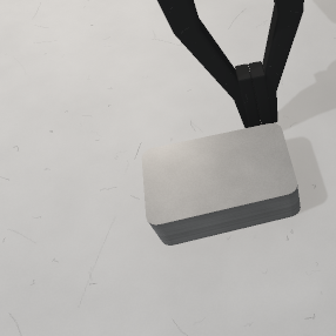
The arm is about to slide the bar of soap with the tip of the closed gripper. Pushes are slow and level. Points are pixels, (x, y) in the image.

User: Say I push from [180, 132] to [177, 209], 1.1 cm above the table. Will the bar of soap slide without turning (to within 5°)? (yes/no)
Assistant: no

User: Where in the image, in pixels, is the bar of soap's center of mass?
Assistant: [222, 182]
